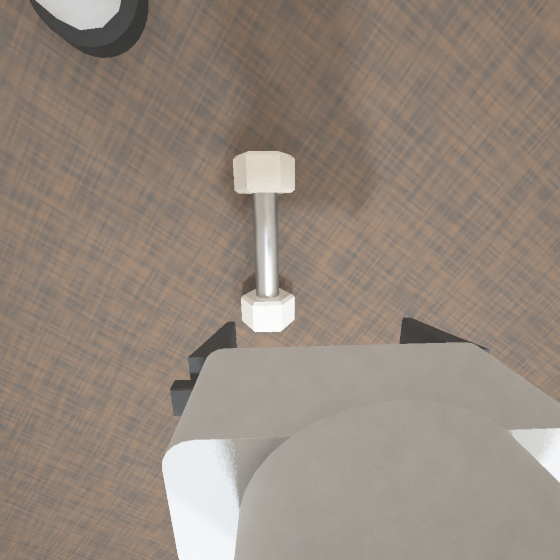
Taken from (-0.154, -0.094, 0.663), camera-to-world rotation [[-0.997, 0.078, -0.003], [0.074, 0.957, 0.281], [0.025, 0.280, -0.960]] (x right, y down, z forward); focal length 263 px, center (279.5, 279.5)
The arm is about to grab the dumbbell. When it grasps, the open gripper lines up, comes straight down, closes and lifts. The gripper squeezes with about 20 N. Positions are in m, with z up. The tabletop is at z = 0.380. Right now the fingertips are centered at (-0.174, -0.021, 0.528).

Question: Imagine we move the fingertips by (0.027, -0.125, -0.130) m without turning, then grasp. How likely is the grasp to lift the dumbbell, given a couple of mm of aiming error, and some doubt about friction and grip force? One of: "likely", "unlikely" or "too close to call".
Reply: unlikely

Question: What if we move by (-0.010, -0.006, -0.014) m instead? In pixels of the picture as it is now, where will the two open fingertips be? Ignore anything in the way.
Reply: (253, 312) and (406, 309)

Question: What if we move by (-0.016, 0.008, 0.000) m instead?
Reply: (265, 344) and (427, 340)
